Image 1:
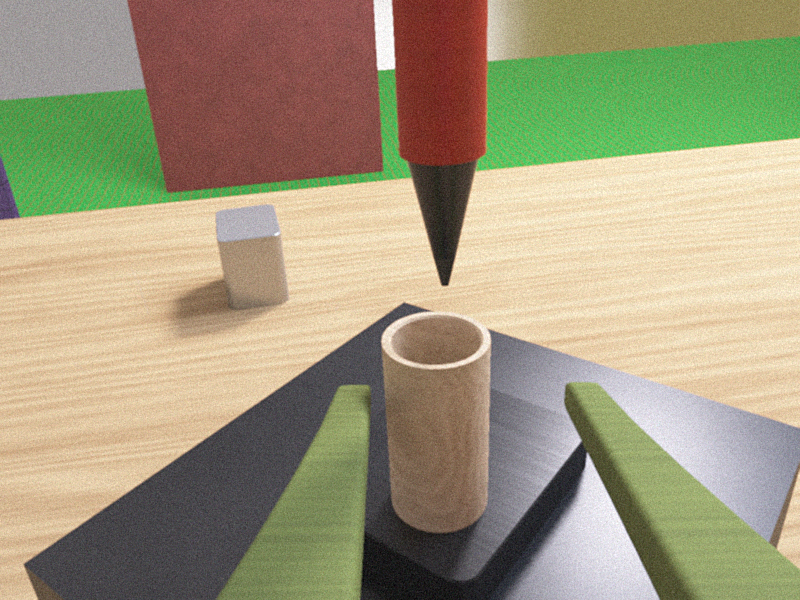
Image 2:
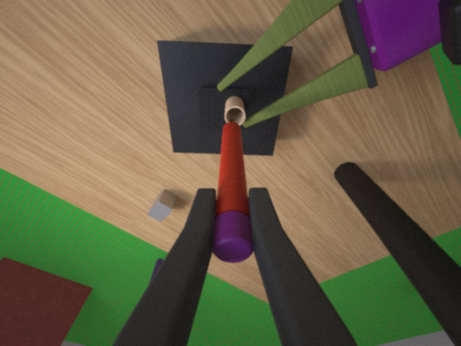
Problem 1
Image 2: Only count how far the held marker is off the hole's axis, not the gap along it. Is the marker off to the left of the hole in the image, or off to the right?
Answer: It's off to the left.
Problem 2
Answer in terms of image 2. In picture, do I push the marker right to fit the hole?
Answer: Yes
